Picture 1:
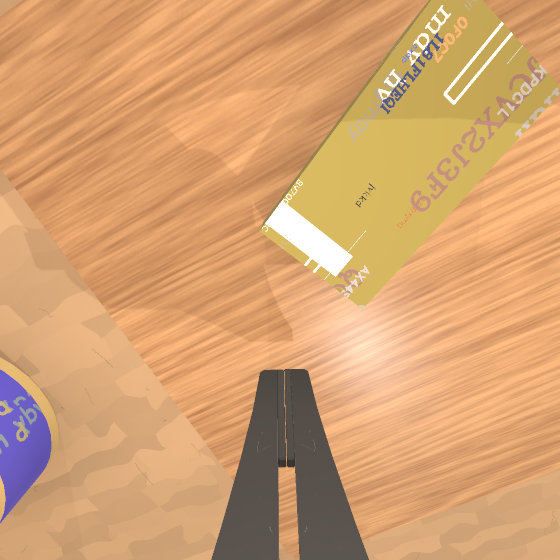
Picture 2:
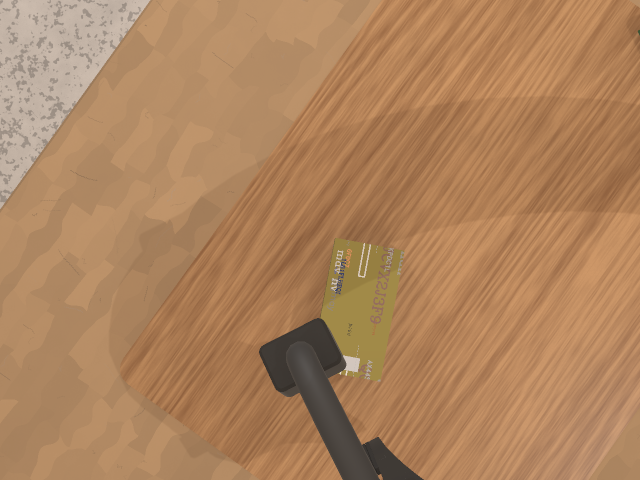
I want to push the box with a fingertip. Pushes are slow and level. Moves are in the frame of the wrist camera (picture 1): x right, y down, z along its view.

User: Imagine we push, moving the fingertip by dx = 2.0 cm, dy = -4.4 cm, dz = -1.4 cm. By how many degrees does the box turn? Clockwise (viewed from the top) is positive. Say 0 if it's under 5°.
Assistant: 0
